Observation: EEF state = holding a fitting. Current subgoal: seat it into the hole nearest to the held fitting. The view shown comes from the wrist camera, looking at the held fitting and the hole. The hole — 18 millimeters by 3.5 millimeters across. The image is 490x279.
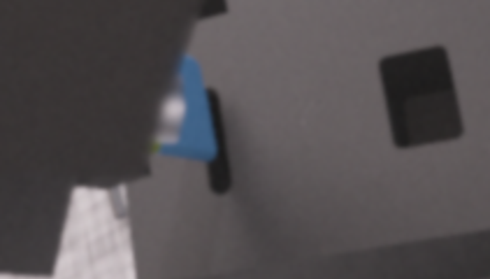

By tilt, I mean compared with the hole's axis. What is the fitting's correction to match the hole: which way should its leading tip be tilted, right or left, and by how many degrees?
Left, 15 degrees

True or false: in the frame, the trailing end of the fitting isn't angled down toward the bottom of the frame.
False

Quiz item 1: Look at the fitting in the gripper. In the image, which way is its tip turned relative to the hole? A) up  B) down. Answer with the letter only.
A

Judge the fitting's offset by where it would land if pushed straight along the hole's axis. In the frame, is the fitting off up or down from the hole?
up

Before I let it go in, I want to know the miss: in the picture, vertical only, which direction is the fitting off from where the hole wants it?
Up

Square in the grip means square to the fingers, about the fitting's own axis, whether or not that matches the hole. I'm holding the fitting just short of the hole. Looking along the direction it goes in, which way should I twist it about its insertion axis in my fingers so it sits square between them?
Counterclockwise

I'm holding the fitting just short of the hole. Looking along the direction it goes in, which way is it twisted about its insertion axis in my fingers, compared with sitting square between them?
Clockwise

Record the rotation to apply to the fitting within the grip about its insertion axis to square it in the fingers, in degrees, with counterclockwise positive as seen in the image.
+5°
